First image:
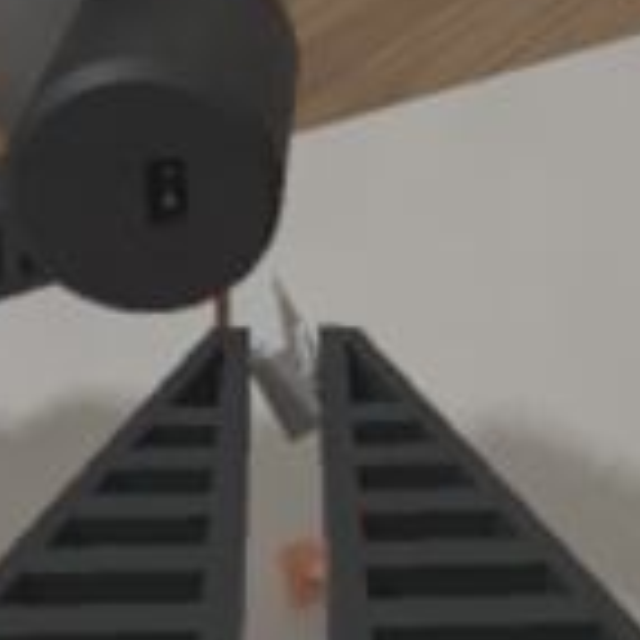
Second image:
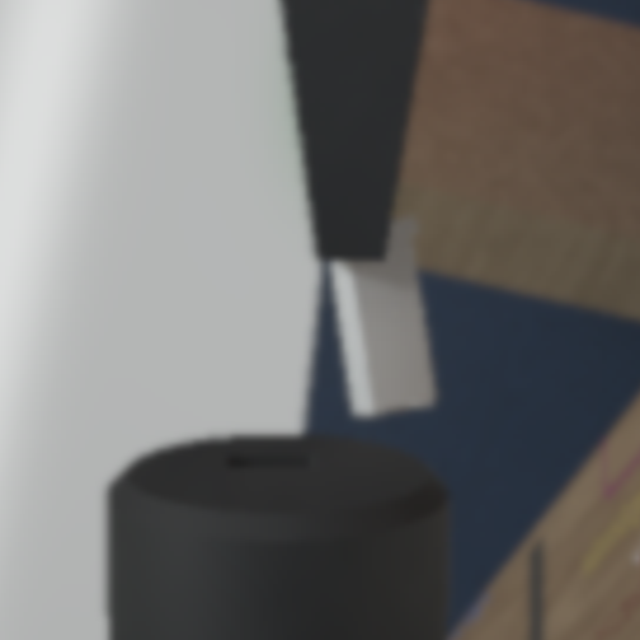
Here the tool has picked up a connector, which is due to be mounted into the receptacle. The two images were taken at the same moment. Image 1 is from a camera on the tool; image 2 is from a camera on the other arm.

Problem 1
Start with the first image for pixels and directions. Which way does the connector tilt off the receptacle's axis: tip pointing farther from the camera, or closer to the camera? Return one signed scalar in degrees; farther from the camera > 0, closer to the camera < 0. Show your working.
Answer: Tip at (274, 308)
20 mm back along its center line: (287, 386)
If it were straight, that would be at (262, 410)
The difference has a component of 25.9 px closer to the camera
At about 7.66 px/mm, that's 25.9 / 7.66 = 3.4 mm
Its rear end leans asin(3.4 / 20) = 10° that way, so its tip points farther from the camera
Answer: 10

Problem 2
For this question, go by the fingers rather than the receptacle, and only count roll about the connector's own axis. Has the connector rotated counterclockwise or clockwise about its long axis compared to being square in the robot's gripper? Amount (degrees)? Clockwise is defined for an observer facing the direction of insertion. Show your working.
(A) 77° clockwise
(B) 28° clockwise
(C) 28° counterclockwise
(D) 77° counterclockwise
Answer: Across its tip, its midline runs from (258, 317) to (289, 300)
Square in the fingers, that would run from (256, 309) to (291, 307)
So it's rolled about 28° counterclockwise
Answer: C

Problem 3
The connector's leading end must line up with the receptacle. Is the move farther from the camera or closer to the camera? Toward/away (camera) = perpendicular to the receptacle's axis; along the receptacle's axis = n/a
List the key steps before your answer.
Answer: The first image: tip at (274, 308), receptacle at (166, 192)
The second image: tip at (395, 408), receptacle at (271, 461)
Let g be the gap along the axis, d the offset away from the first image's camera, and s the offset to the right in the first image
s ≈ 16.1 mm
In the first image it looks 10.3 mm out along the axis: 0.5 g + 0.86 d - 0.07 s = 10.3
In the second image it looks 6.1 mm out along the axis: 0.97 g - 0.05 d + 0.25 s = 6.1
Solving: g = 2.7 mm, d = 11.7 mm
Answer: Closer

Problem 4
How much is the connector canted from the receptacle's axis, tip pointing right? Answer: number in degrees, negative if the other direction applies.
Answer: -6

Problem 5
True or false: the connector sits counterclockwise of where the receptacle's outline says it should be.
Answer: True.

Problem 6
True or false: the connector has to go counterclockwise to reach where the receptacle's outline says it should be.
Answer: False.

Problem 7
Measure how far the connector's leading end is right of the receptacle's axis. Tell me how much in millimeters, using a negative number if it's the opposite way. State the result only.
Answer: 16.1

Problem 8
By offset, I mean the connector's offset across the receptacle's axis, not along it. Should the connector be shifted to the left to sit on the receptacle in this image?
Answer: Yes

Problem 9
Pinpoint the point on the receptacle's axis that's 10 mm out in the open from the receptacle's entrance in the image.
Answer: (155, 234)

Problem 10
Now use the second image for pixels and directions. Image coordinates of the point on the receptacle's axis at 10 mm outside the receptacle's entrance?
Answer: (271, 370)

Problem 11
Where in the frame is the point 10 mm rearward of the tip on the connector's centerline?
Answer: (382, 324)

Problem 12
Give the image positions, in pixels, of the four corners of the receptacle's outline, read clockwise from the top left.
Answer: (226, 455), (315, 455), (316, 467), (225, 467)

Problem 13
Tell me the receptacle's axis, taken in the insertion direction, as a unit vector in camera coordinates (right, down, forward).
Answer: [0.00, 1.00, 0.10]

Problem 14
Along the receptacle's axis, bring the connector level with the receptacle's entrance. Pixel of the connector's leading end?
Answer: (395, 431)

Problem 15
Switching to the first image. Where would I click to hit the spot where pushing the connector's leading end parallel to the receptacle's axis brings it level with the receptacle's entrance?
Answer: (275, 296)

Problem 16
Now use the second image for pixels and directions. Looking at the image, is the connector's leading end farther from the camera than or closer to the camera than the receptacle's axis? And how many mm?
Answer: 14.3 mm farther

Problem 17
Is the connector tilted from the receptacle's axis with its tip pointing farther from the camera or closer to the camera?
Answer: Closer

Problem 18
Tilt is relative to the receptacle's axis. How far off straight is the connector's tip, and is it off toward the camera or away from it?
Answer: 8°, toward the camera
